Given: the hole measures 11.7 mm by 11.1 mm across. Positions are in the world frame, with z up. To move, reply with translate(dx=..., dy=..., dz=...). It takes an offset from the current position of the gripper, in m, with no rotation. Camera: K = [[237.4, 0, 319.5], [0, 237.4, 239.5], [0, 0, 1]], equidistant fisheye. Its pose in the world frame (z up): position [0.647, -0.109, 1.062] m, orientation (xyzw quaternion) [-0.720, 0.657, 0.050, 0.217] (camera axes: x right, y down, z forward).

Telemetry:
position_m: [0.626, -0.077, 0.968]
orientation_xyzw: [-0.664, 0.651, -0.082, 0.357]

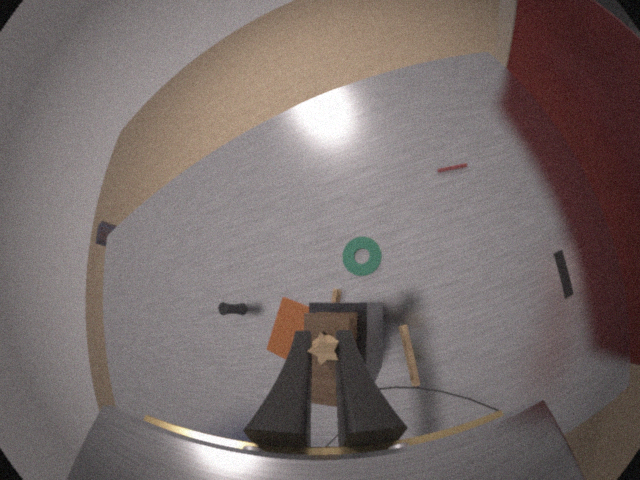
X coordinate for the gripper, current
0.626 m

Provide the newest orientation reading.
[-0.664, 0.651, -0.082, 0.357]
